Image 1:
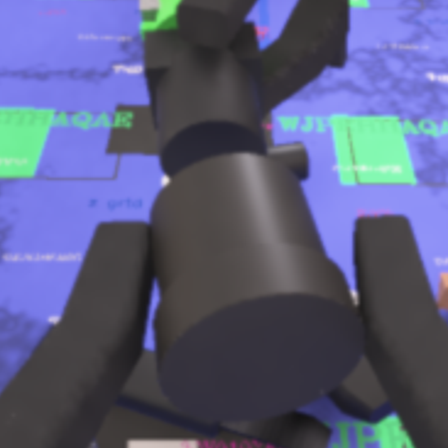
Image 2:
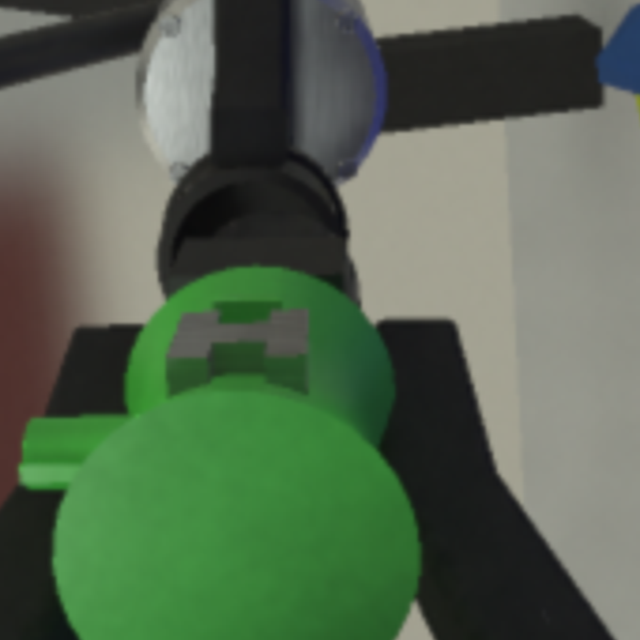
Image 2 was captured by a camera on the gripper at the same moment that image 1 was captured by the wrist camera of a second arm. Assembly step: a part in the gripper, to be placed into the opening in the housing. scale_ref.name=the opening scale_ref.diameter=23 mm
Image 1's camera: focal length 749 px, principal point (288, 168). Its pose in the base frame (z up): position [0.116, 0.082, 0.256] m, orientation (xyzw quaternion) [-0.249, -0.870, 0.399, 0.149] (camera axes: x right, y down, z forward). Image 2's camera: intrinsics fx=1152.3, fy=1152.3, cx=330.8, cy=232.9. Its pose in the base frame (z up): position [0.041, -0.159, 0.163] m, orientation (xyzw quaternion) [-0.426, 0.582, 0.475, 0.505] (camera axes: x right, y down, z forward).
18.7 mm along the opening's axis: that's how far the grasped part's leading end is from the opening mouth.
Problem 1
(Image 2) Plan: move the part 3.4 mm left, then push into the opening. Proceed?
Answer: No. Tilt the part's back end 2.1 degrees right and 5.0 degrees up in the image, pivoting on its tip. Then make that move, and push it straight in.
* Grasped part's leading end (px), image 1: (213, 160)
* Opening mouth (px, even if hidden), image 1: (228, 214)
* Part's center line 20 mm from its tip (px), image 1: (207, 96)
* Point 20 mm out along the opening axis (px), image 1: (210, 142)
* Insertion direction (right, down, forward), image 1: [0.23, 0.64, -0.73]
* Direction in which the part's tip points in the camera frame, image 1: [0.14, 0.69, -0.71]
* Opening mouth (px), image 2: (252, 262)
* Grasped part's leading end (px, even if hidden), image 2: (275, 289)
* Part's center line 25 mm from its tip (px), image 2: (265, 361)
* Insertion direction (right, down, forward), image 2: [-0.04, -0.16, 0.99]
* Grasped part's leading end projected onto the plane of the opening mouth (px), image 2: (276, 261)
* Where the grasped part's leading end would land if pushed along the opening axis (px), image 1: (230, 228)
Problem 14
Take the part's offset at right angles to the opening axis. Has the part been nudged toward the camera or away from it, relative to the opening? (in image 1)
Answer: Away from it
